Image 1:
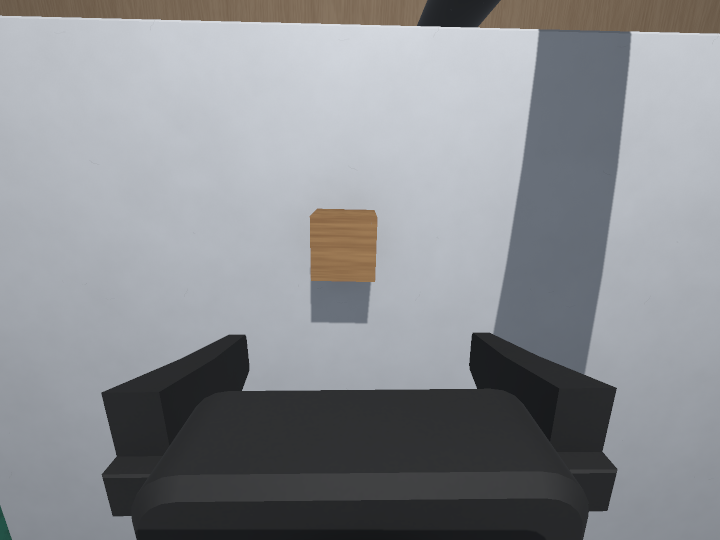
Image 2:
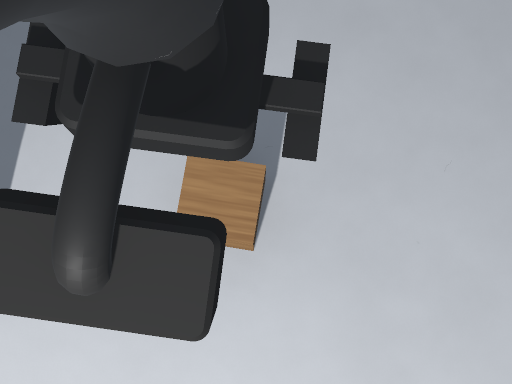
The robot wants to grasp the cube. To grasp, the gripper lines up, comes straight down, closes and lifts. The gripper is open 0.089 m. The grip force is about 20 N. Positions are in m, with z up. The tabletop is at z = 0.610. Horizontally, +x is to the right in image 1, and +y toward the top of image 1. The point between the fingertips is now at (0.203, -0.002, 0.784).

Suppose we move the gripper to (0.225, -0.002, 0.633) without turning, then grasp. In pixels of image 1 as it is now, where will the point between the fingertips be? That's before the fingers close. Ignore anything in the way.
(386, 258)

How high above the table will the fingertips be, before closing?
0.023 m

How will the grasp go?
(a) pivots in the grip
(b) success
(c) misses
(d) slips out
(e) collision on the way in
e

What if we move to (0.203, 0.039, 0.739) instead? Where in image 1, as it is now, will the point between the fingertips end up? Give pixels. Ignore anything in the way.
(358, 230)

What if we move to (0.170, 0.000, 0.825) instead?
(244, 414)
